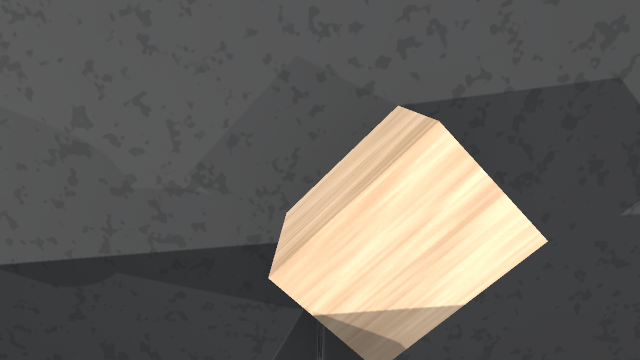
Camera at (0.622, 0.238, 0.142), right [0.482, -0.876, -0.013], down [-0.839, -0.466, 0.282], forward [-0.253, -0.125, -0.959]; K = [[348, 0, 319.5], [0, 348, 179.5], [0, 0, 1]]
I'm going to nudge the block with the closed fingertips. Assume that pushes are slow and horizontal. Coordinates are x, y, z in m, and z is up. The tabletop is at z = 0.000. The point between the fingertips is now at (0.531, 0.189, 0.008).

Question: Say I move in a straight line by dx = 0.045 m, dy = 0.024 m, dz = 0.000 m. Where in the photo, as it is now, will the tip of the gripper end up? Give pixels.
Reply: (322, 210)

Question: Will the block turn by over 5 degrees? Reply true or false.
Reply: true

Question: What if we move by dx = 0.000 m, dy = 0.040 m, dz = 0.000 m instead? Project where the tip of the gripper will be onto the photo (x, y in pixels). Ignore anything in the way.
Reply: (241, 277)

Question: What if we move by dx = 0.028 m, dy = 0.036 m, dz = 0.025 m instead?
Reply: (266, 260)
